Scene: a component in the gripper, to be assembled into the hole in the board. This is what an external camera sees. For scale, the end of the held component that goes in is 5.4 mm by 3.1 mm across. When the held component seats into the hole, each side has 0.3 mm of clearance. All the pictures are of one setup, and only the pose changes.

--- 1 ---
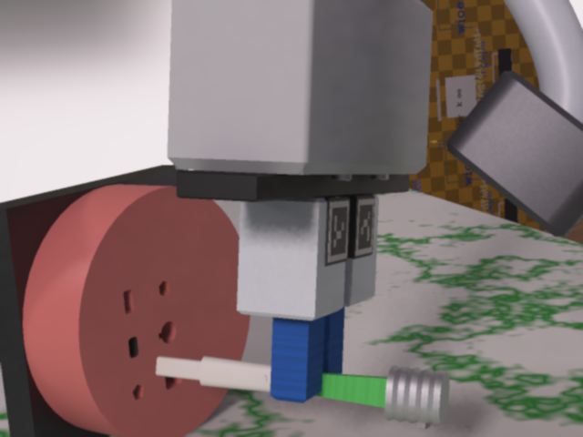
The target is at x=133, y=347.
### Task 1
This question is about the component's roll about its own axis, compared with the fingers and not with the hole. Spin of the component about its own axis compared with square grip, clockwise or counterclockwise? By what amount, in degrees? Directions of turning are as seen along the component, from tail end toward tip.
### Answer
5° clockwise

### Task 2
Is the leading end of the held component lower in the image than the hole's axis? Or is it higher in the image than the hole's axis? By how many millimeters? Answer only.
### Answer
4 mm lower

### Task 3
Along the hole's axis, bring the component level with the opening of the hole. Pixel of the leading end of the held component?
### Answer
x=131, y=361

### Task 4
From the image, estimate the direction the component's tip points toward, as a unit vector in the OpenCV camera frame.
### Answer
[-0.93, -0.05, 0.35]

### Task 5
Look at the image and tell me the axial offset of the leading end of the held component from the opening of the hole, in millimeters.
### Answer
11

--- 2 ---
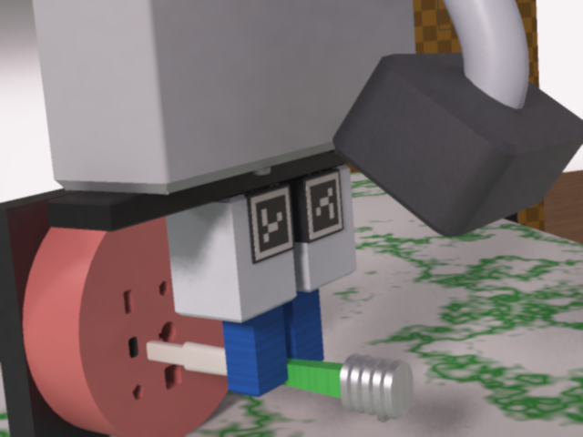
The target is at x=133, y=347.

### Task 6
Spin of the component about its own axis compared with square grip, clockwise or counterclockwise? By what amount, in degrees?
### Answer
0°

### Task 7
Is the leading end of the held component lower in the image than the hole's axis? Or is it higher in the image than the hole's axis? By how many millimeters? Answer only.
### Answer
0 mm

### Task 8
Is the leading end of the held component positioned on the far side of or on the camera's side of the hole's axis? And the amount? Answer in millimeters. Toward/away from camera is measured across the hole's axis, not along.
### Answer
0 mm

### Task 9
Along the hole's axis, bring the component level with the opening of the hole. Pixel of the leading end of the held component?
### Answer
x=133, y=347

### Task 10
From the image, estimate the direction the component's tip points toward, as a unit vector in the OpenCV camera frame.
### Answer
[-0.81, -0.05, 0.58]

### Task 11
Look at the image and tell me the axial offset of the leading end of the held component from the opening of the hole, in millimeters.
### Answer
7

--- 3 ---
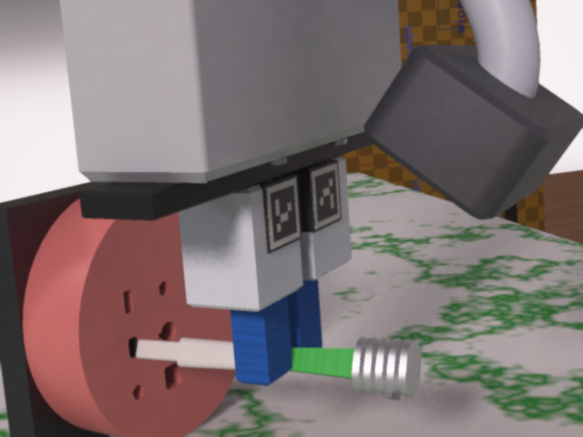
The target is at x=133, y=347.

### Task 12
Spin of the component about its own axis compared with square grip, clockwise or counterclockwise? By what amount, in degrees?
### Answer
27° clockwise

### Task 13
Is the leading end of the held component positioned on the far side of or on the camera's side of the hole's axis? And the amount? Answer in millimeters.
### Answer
3 mm to the camera's side

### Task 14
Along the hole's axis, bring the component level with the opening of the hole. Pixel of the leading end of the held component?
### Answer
x=126, y=347

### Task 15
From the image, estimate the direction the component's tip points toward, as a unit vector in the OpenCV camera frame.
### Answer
[-0.90, 0.00, 0.44]

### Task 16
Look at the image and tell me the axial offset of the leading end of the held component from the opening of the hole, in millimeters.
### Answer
5

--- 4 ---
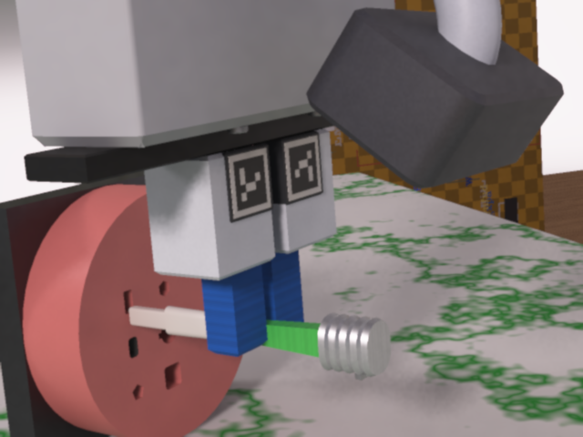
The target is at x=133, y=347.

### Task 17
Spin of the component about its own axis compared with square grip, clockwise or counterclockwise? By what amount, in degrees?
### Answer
0°

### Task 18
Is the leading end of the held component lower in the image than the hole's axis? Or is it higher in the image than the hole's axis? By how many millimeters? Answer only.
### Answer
9 mm higher

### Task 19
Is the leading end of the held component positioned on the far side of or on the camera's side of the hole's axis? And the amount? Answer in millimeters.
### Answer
3 mm to the camera's side

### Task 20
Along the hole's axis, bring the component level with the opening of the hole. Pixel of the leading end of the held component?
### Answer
x=131, y=315

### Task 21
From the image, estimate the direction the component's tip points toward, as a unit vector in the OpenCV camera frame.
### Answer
[-0.81, -0.04, 0.58]

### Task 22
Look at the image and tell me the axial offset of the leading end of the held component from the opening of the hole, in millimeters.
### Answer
0

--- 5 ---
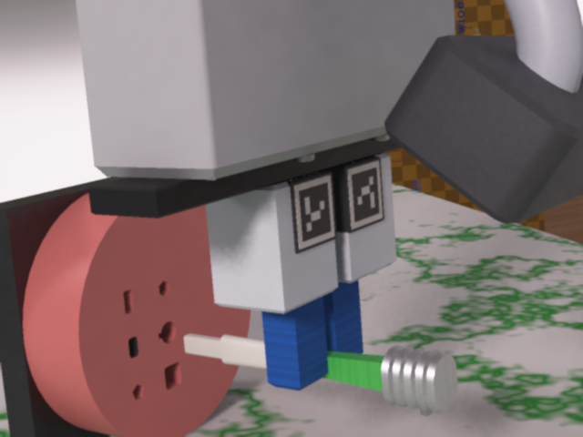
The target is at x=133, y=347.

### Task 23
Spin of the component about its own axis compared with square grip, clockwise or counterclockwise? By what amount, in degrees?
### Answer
0°

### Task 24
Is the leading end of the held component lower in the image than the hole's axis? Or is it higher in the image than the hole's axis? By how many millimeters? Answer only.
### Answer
3 mm higher

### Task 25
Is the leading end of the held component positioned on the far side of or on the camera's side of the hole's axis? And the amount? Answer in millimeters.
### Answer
2 mm to the far side

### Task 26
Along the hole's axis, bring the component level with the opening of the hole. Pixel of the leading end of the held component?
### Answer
x=139, y=336

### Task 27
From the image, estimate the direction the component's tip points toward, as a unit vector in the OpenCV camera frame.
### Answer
[-0.79, -0.04, 0.61]

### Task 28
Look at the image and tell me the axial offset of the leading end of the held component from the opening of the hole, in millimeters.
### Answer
19

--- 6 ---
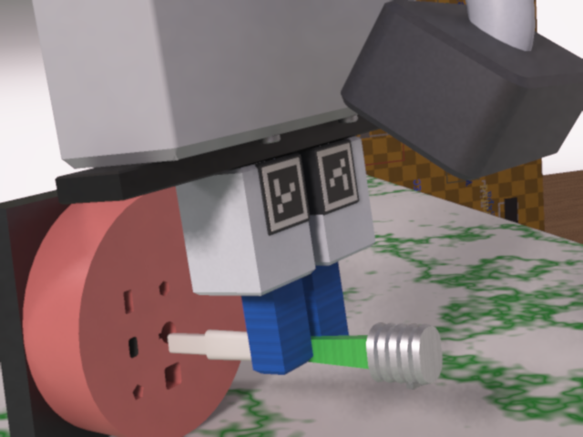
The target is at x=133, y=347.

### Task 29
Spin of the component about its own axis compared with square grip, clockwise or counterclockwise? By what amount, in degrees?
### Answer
5° clockwise

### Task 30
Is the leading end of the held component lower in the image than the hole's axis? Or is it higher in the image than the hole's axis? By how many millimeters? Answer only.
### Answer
3 mm higher

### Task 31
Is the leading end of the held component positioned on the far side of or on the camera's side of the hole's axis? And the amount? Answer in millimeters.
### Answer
1 mm to the camera's side

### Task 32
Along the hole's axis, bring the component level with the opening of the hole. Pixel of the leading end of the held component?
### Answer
x=132, y=337

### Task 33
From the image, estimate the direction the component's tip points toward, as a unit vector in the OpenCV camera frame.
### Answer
[-0.81, 0.04, 0.59]

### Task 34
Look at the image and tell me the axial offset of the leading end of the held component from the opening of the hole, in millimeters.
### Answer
15

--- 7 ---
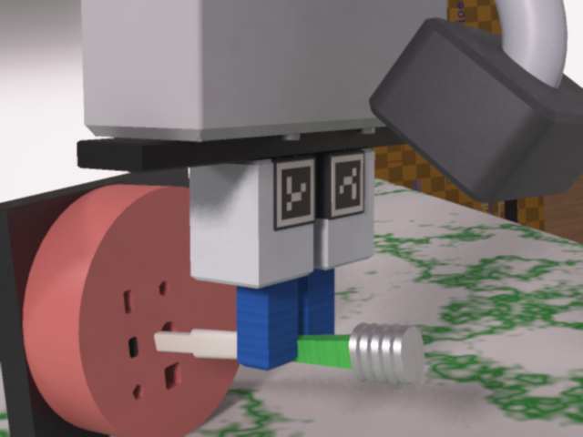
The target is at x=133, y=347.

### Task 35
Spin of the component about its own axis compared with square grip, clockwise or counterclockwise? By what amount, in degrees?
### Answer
7° counterclockwise

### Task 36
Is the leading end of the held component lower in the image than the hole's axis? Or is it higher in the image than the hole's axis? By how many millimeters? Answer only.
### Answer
3 mm higher

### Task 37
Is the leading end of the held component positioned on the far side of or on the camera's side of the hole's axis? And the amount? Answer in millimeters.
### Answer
1 mm to the camera's side

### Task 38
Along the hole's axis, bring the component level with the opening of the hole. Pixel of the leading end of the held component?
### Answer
x=132, y=337

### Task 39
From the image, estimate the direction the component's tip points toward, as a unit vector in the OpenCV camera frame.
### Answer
[-0.81, 0.03, 0.59]

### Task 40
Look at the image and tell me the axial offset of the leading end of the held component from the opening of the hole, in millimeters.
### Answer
10

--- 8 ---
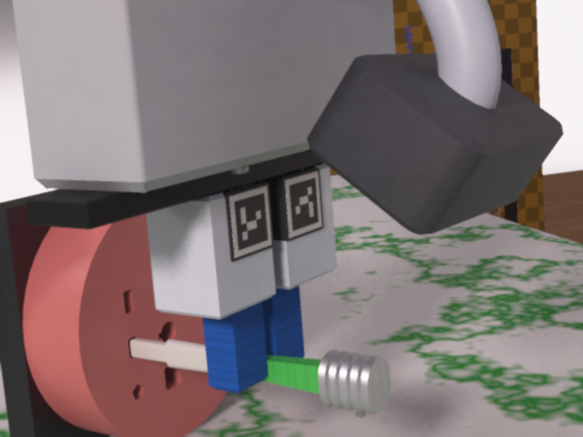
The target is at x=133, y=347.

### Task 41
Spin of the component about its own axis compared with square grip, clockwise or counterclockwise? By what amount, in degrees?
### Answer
0°

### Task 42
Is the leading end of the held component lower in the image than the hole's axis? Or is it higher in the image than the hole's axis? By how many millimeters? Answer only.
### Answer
0 mm

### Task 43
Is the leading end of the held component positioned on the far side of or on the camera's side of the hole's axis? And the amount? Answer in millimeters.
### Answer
0 mm

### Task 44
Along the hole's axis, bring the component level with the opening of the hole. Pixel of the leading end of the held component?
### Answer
x=133, y=347

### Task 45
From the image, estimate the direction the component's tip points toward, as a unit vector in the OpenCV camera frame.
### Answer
[-0.81, -0.04, 0.58]

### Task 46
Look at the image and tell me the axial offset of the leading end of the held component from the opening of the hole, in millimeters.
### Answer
0
